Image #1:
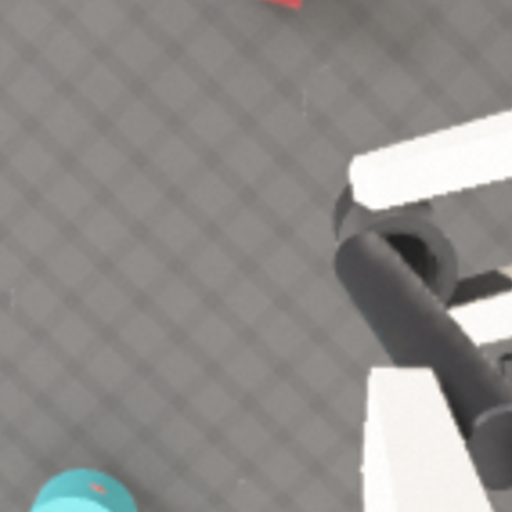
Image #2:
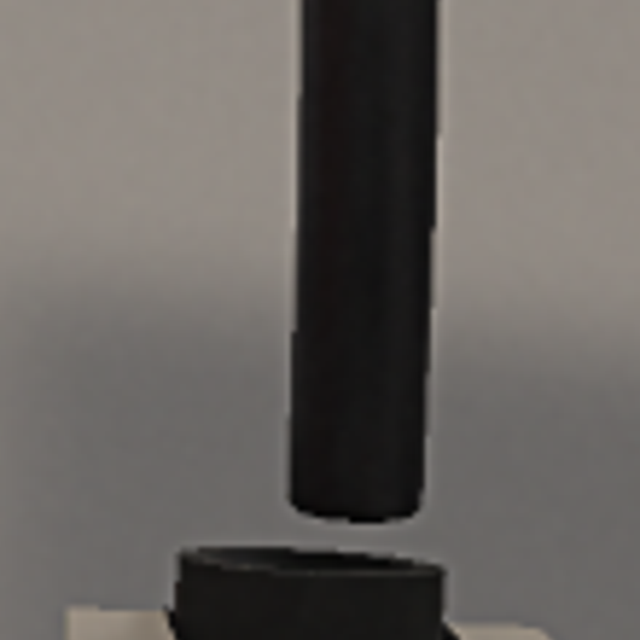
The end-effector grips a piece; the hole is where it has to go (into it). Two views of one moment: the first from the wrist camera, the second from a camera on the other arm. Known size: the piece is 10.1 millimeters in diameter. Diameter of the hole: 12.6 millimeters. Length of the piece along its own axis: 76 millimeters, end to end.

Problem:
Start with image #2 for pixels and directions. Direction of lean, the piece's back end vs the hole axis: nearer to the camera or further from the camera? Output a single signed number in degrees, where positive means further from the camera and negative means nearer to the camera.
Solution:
-8
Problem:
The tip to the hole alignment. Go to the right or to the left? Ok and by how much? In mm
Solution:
left, 3 mm
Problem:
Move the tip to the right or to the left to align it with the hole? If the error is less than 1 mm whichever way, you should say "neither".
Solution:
left
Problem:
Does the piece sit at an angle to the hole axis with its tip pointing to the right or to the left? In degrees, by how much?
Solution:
right, 1°
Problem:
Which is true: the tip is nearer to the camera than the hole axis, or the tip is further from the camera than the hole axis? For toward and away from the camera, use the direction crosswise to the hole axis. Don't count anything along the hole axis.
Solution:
further
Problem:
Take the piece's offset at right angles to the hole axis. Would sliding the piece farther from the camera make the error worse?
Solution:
Yes
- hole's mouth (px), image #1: (401, 271)
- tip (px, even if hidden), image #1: (363, 261)
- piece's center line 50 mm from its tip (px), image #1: (444, 368)
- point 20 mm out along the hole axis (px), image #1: (414, 307)
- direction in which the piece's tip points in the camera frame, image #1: [-0.13, -0.35, 0.93]
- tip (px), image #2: (354, 509)
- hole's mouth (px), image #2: (312, 561)
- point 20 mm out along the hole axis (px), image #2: (327, 278)
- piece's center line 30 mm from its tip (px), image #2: (368, 99)
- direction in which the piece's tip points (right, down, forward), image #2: [0.00, 0.97, 0.25]
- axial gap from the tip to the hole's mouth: 3 mm
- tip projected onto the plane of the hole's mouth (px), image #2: (351, 555)
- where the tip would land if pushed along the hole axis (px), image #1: (362, 256)
